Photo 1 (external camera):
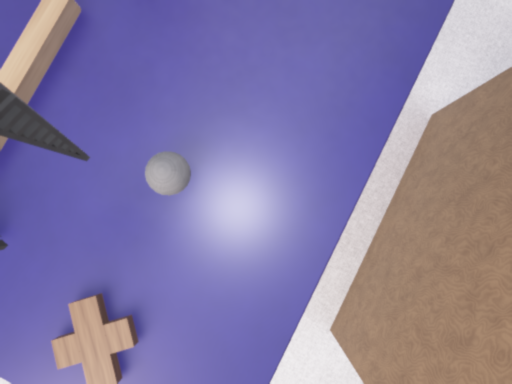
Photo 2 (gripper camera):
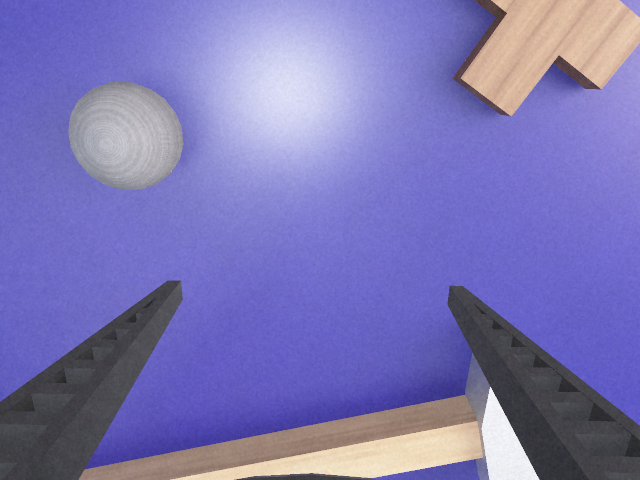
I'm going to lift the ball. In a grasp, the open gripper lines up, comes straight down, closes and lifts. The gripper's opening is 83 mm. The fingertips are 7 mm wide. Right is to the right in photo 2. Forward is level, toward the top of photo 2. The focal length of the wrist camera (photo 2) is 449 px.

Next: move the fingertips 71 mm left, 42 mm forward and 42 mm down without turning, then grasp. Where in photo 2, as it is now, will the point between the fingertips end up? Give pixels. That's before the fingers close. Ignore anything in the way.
(123, 139)

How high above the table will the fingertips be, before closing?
23 mm

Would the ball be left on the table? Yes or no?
No

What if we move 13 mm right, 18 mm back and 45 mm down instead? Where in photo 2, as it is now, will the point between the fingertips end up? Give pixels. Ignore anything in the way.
(347, 284)

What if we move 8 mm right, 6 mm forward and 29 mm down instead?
(337, 242)

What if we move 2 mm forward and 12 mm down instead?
(315, 272)

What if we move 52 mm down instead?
(316, 238)

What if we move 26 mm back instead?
(315, 363)

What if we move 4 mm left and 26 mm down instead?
(303, 261)

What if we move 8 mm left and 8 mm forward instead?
(290, 269)

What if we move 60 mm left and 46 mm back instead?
(142, 414)
